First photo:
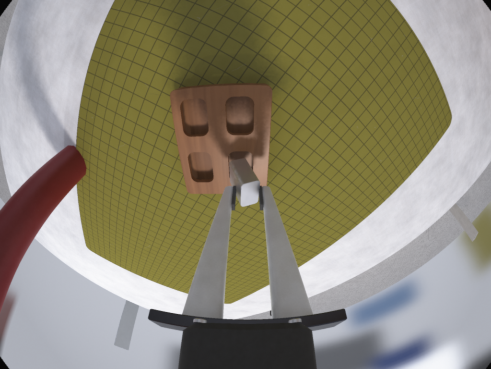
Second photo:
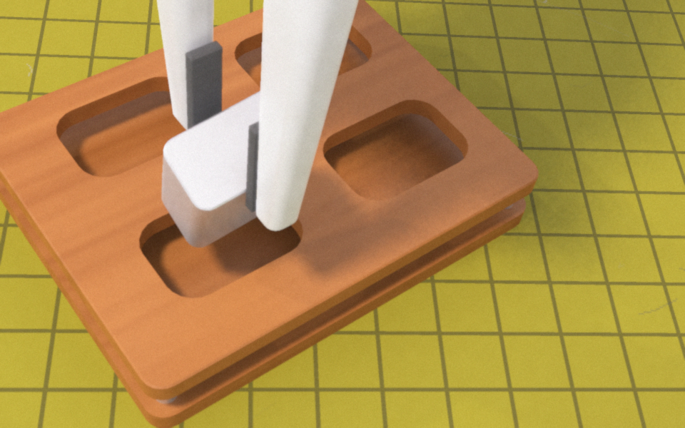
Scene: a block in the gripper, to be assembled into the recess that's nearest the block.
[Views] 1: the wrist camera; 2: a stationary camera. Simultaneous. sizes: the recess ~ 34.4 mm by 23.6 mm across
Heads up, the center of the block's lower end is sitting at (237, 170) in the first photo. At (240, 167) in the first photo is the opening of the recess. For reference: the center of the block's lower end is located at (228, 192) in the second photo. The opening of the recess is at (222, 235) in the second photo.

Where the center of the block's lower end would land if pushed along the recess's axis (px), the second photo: (227, 222)
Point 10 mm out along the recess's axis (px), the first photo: (240, 173)
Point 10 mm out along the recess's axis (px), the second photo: (222, 208)
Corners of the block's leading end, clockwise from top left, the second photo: (155, 191), (260, 134), (298, 193), (194, 253)
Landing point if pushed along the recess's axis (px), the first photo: (238, 164)
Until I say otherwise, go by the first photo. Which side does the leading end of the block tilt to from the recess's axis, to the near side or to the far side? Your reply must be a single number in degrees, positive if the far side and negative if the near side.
-7
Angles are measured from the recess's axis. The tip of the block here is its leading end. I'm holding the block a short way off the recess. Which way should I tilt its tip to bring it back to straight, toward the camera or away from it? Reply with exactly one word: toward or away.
away
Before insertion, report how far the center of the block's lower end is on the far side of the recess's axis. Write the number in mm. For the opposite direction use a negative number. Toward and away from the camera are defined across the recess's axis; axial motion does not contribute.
-3
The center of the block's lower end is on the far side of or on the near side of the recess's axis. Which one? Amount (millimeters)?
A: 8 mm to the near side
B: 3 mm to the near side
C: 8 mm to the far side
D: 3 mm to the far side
B
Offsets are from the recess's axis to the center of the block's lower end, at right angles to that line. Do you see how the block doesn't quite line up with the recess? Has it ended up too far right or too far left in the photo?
It's ended up too far left.
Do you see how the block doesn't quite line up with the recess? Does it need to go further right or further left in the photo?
It needs to go further right.
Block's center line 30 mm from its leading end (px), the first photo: (249, 194)
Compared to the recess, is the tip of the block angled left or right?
Left.
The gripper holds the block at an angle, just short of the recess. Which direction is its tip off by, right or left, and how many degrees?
Left, 21 degrees
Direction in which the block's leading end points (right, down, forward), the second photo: [-0.18, 0.26, 0.95]
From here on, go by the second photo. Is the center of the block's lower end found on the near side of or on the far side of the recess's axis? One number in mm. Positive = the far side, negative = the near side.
+4
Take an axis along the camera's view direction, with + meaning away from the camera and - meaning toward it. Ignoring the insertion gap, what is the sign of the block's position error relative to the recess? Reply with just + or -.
+
